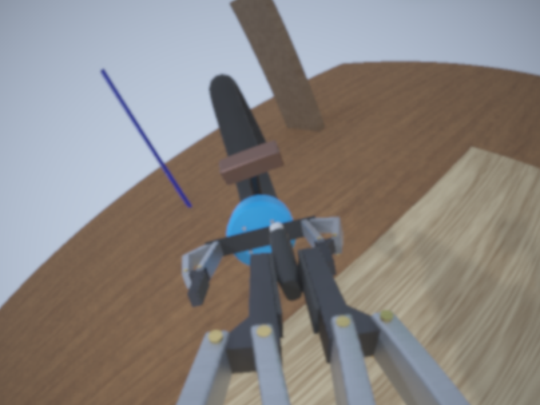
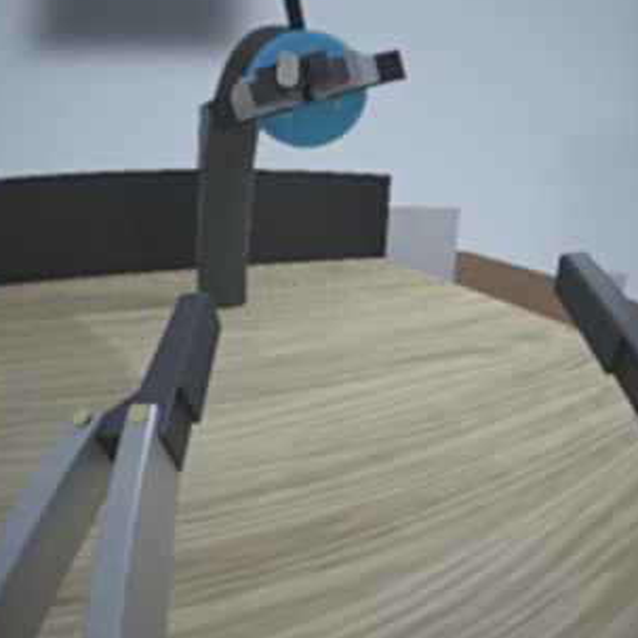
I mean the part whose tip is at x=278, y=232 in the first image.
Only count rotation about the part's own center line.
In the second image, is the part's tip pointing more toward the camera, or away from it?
toward
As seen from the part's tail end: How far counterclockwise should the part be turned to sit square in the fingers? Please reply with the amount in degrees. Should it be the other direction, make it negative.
-18
